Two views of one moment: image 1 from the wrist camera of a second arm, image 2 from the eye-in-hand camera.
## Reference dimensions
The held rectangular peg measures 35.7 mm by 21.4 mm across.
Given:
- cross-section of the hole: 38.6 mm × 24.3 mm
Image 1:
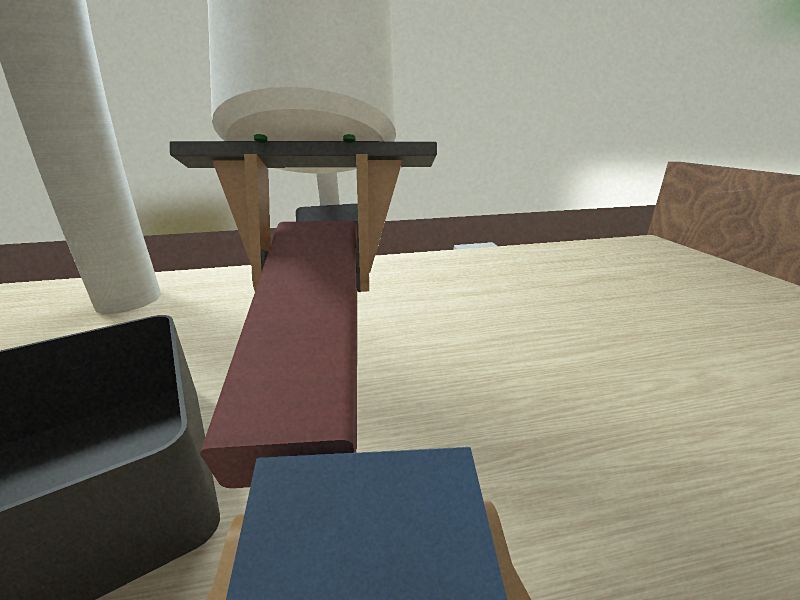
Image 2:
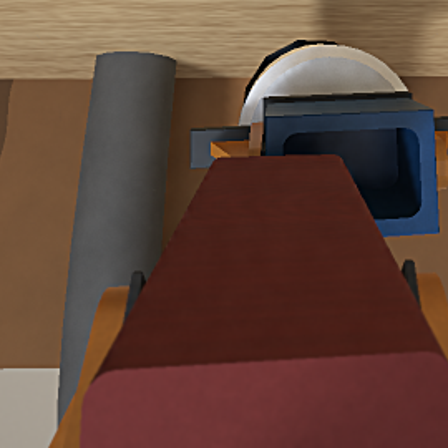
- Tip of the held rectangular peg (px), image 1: (283, 465)
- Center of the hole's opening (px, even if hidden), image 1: (366, 484)
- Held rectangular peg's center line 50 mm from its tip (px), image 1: (305, 326)
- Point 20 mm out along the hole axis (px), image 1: (365, 414)
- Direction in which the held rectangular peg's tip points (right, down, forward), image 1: [0.08, 0.65, -0.76]
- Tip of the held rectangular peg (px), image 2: (277, 197)
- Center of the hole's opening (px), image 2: (352, 175)
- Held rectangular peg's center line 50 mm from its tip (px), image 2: (276, 265)
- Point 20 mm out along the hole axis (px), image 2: (362, 193)
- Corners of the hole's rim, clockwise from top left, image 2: (282, 133), (418, 127), (422, 217), (283, 225)
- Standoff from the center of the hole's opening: 4 mm
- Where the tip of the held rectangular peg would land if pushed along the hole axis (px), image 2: (277, 193)
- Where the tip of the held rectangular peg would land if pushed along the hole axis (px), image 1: (281, 482)
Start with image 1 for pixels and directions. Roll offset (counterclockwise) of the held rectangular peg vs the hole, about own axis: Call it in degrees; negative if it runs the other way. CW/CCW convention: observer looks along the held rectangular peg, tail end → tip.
-2
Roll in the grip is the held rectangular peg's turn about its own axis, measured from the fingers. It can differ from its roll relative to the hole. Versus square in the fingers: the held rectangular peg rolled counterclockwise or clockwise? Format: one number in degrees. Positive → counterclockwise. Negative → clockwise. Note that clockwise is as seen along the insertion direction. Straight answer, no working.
0
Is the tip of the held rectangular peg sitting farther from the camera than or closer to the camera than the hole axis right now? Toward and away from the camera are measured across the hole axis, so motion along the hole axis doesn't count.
Closer
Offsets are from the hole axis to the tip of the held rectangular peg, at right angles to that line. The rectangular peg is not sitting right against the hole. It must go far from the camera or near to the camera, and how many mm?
Far from the camera, by 1 mm.
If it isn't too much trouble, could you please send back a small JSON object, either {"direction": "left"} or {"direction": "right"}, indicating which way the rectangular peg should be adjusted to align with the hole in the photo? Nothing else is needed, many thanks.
{"direction": "right"}
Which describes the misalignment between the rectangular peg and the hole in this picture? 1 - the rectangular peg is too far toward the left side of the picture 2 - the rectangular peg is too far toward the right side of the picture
1
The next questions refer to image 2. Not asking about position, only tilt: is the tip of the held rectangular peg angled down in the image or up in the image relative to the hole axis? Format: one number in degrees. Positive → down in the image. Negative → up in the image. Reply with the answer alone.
0
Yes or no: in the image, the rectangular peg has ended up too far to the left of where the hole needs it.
Yes
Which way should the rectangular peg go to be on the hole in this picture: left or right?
right
